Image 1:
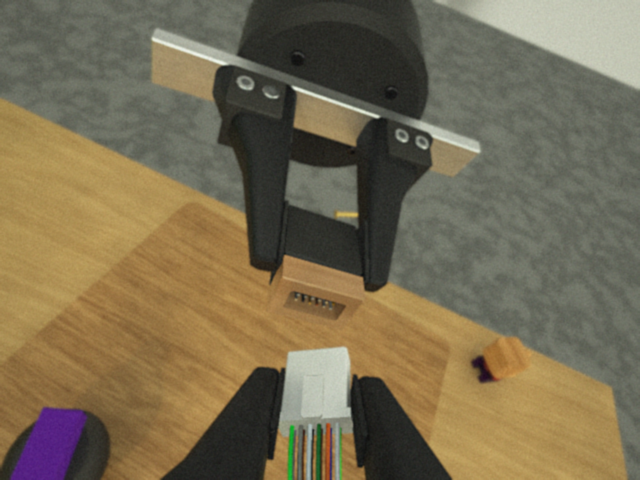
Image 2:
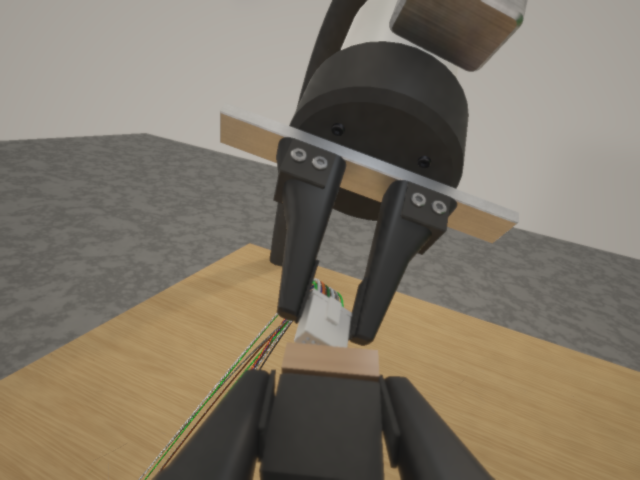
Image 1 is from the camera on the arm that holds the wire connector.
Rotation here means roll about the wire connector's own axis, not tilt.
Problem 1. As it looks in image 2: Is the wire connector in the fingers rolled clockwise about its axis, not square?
Yes

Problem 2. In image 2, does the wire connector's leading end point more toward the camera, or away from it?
Toward

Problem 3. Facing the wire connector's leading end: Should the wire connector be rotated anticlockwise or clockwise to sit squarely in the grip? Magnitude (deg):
Anticlockwise, 17°
